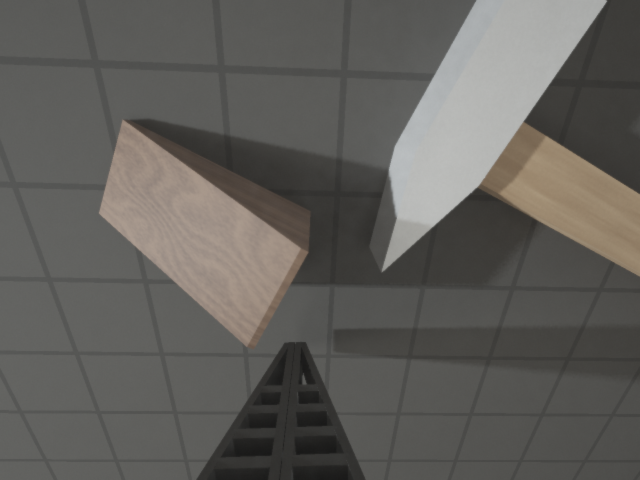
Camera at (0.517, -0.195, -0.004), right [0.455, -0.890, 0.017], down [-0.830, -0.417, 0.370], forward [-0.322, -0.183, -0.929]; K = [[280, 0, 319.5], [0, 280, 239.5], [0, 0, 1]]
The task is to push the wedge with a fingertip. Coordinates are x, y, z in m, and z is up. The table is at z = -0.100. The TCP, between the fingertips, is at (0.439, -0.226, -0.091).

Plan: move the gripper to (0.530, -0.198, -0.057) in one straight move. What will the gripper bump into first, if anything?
The wedge

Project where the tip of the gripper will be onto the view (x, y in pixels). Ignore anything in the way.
(364, 62)

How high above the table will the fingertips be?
0.043 m

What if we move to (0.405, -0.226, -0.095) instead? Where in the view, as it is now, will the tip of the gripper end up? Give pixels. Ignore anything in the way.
(264, 400)
